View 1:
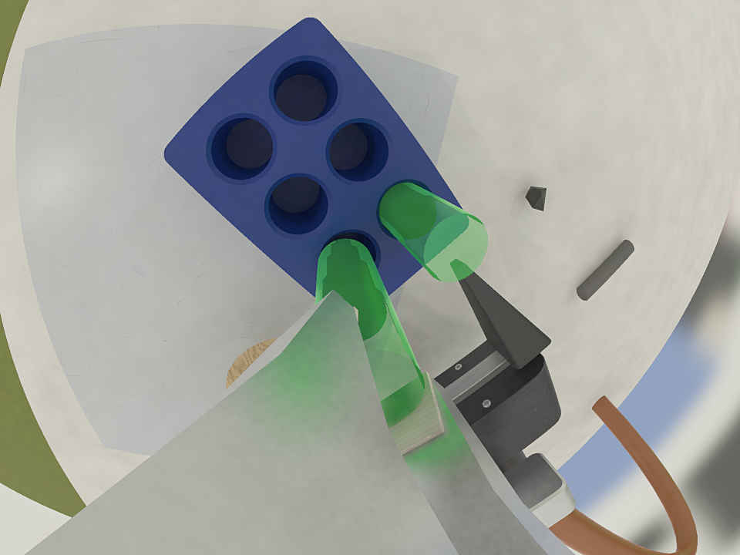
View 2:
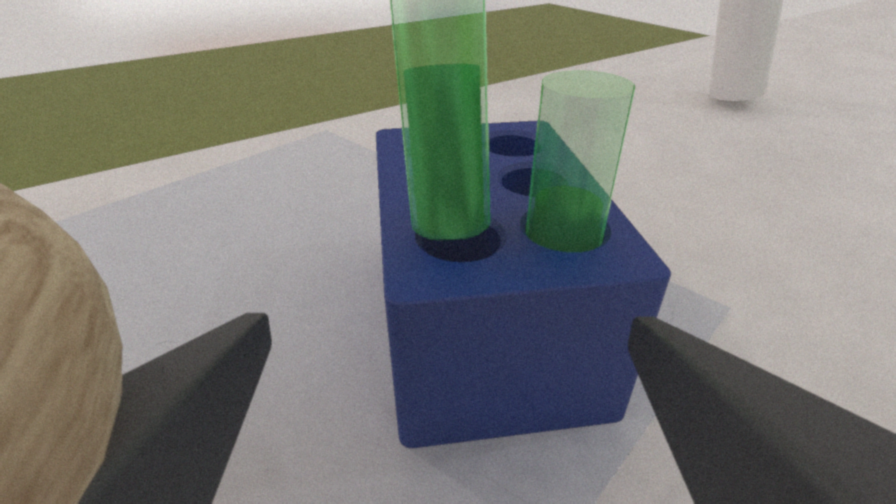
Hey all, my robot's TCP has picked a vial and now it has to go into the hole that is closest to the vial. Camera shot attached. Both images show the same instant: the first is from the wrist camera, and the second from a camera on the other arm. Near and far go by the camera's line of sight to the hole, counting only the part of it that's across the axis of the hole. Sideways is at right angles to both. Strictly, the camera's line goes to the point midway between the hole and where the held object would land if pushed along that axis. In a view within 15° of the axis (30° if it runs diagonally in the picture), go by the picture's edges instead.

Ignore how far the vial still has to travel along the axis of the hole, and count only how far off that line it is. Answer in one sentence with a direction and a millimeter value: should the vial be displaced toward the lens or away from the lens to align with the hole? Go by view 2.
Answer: It should be displaced 1 mm toward the lens.

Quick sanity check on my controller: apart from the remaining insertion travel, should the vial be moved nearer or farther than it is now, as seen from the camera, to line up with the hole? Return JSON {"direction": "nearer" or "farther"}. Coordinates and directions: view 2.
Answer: {"direction": "nearer"}

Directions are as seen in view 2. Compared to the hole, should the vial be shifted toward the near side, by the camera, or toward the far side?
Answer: Toward the near side, 1 mm.

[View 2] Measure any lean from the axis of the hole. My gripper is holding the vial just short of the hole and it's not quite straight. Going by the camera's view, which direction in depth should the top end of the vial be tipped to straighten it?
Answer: Toward the camera

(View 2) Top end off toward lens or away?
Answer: away

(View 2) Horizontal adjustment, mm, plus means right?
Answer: 3 mm

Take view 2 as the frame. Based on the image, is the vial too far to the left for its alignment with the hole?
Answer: Yes

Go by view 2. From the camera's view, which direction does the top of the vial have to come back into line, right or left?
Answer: Right

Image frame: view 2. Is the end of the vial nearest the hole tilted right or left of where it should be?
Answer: right

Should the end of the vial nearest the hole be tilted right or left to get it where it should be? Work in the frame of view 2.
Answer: left
